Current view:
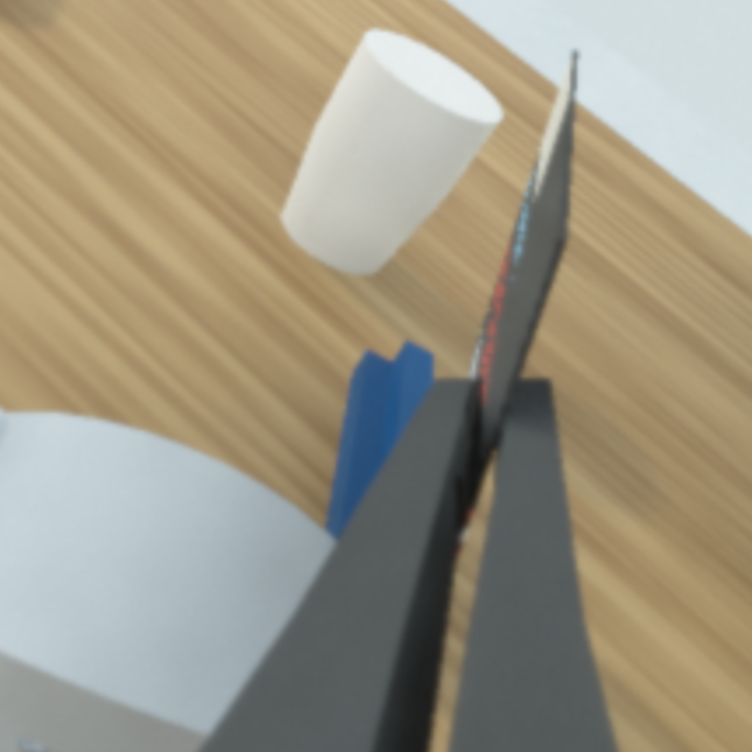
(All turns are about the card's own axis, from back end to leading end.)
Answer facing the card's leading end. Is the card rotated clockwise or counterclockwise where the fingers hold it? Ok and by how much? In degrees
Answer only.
counterclockwise, 18.0°
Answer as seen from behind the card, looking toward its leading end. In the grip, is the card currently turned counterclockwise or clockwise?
clockwise
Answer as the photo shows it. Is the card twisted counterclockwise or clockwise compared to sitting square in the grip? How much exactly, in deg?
clockwise, 18.0°
